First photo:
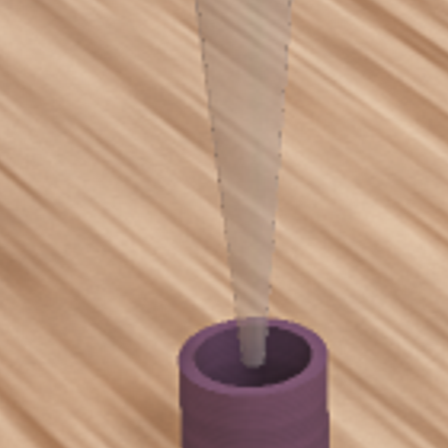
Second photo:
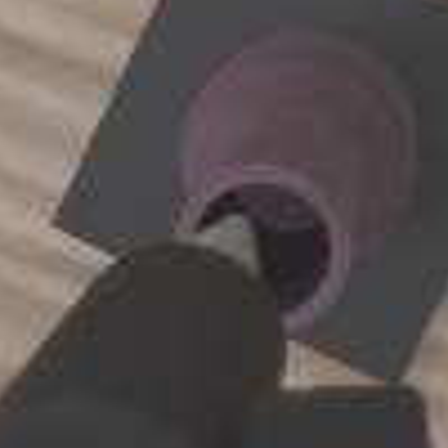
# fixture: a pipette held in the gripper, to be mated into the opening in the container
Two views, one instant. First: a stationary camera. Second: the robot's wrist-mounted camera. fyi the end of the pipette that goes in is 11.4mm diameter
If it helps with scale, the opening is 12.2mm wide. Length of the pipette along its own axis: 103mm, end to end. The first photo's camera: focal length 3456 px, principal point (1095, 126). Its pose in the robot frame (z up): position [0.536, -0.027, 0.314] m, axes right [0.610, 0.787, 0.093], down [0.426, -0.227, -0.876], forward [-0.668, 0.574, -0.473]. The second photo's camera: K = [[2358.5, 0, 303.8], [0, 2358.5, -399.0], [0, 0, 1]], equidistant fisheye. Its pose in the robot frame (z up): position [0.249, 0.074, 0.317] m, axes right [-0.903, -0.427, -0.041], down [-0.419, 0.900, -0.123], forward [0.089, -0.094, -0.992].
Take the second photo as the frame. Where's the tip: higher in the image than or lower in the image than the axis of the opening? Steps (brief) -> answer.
Tip at (238, 227), opening at (260, 251)
Gap along the axis ≈ 1.3 mm
Pushed straight in, it lands at (239, 225)
Its miss has a component of 25.7 px up in the image
Scale that way ≈ 11.19 px/mm
Offset = 25.7 / 11.19 = 2.3 mm
Final answer: higher

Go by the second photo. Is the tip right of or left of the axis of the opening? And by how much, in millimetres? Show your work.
Tip at (238, 227), opening at (260, 251)
Gap along the axis ≈ 1.3 mm
Pushed straight in, it lands at (239, 225)
Its miss has a component of 21.5 px left
Scale that way ≈ 11.43 px/mm
Offset = 21.5 / 11.43 = 1.9 mm
Final answer: 1.9 mm left
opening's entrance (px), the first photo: (253, 355)
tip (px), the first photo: (253, 360)
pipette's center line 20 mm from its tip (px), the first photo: (248, 196)
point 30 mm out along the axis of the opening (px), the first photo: (246, 107)
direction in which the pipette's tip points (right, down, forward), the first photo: [-0.09, 0.88, 0.47]
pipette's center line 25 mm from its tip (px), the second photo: (215, 272)
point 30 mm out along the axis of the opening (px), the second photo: (236, 310)
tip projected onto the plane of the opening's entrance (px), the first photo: (253, 371)
